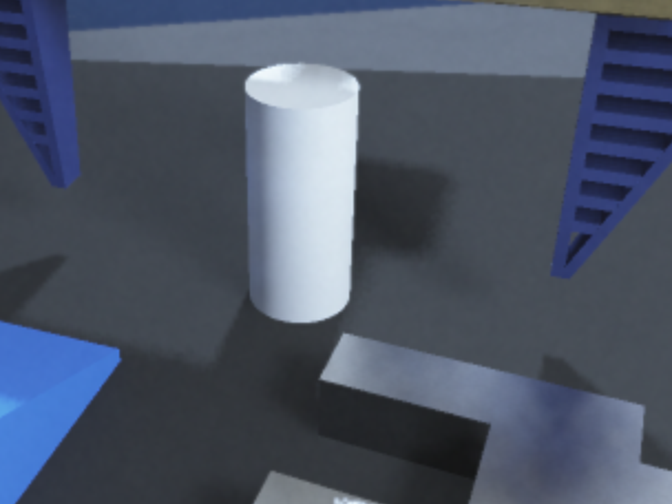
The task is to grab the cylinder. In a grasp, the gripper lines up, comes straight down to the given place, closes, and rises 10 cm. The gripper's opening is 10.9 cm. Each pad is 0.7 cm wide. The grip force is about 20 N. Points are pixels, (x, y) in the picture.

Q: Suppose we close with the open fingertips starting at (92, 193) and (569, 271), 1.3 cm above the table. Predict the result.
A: It's held firmly, and lifts cleanly.
